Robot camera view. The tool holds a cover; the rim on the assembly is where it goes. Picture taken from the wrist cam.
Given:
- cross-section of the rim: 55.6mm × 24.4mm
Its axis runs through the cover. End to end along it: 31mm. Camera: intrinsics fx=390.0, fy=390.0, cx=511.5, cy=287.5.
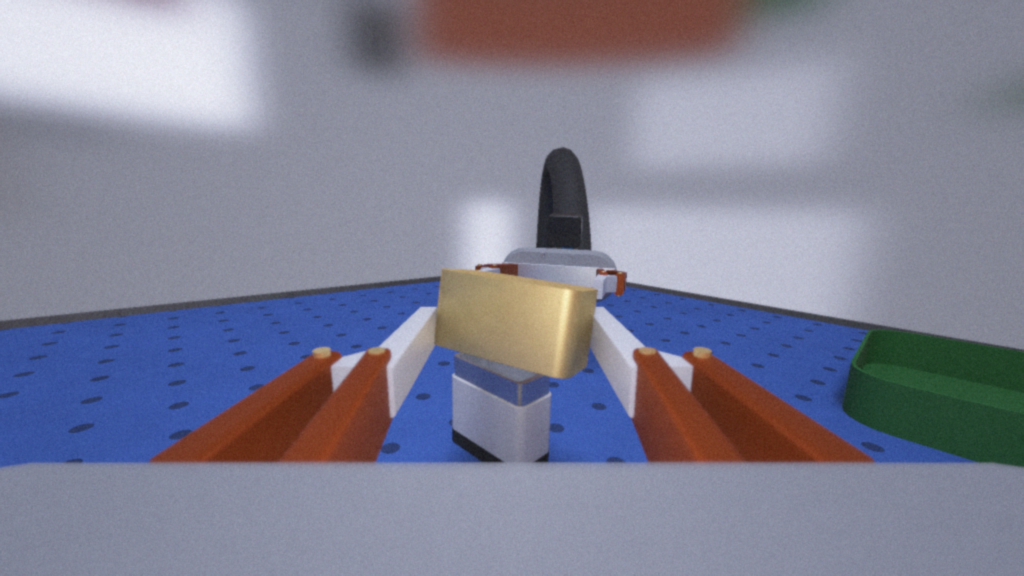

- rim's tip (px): (499, 363)
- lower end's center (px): (508, 354)
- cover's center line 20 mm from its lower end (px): (514, 305)
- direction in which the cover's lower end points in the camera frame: [-0.12, 0.99, 0.09]

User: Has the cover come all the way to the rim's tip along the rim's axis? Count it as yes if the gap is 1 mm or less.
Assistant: no
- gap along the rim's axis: 25.7 mm
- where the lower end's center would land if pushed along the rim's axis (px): (507, 411)
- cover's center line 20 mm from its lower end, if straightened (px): (509, 306)
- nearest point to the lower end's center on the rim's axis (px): (500, 318)

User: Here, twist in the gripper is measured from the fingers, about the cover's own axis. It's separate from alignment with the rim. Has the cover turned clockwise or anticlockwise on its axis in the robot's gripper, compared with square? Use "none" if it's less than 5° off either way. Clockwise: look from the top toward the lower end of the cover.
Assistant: clockwise

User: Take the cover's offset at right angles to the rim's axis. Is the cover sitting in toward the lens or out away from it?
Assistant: in

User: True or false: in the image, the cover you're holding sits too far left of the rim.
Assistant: False

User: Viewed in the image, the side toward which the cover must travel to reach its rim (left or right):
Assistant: Left

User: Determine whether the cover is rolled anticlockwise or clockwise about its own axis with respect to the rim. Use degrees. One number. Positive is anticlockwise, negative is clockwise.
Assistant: 16.5

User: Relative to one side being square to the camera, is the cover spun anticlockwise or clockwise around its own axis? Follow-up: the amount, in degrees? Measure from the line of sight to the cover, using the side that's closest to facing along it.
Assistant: 25.9° clockwise

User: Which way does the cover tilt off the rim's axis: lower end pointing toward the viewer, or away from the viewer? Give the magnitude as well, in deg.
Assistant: 5.7° toward

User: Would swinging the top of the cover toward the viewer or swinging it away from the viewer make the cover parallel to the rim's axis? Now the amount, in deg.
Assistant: 5.7° toward

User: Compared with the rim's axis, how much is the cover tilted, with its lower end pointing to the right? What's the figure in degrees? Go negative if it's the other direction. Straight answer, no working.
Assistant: -5.8

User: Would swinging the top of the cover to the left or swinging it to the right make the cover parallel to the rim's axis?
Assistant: left
